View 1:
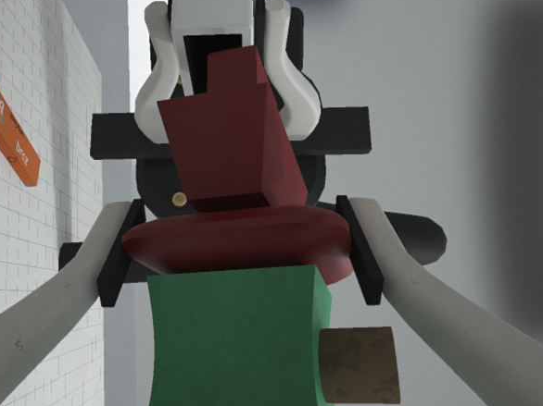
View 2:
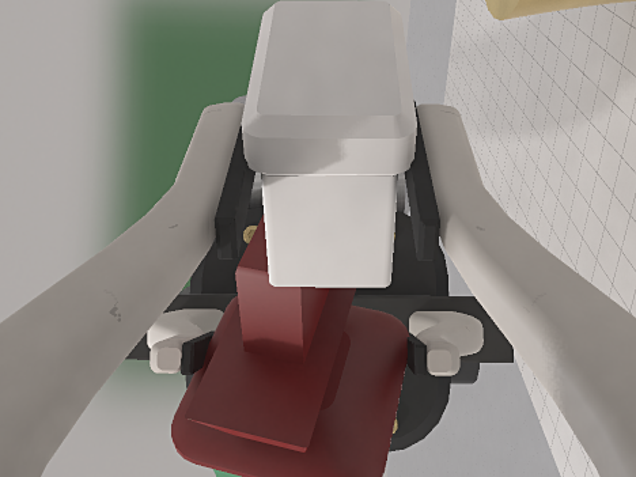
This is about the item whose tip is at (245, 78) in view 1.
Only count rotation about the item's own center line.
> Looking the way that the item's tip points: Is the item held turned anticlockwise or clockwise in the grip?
anticlockwise
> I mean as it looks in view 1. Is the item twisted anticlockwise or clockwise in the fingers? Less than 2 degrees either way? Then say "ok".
anticlockwise
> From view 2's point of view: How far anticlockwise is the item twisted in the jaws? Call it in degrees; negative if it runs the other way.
-13.9
